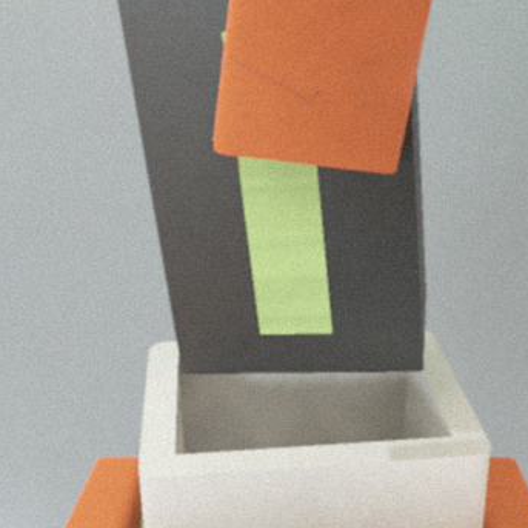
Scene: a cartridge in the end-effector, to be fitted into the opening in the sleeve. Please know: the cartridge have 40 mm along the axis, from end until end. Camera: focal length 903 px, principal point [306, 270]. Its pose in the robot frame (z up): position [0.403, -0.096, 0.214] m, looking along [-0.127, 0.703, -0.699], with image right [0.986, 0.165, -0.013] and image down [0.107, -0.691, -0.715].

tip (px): [311, 333]
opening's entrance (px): [304, 392]
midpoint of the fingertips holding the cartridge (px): [288, 115]
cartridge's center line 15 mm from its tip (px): [299, 209]
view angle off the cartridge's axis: 62°
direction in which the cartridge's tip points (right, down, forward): [0.09, 0.91, 0.41]
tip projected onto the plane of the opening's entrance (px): [311, 364]
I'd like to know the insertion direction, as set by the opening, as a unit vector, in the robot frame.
[0.05, -0.35, -0.93]
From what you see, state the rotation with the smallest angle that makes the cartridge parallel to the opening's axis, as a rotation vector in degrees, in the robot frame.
[-2, 5, -2]
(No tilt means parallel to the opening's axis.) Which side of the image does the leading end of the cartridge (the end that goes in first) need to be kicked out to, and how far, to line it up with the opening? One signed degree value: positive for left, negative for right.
5°
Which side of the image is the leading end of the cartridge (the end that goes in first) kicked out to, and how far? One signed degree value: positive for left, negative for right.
-5°
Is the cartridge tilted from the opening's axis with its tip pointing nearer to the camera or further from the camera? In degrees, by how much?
further, 1°
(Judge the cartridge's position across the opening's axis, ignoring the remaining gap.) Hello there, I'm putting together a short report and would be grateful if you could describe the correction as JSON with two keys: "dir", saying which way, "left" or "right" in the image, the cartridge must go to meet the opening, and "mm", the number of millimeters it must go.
{"dir": "left", "mm": 0.8}
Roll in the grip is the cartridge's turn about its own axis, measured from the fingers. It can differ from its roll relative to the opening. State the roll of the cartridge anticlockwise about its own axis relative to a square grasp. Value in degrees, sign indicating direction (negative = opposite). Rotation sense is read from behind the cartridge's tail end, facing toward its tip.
-14
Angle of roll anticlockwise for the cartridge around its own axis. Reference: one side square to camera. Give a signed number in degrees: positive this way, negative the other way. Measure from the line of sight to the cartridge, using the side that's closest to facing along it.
-10
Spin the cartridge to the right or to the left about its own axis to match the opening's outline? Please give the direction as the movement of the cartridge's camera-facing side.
right
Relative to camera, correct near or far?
Near
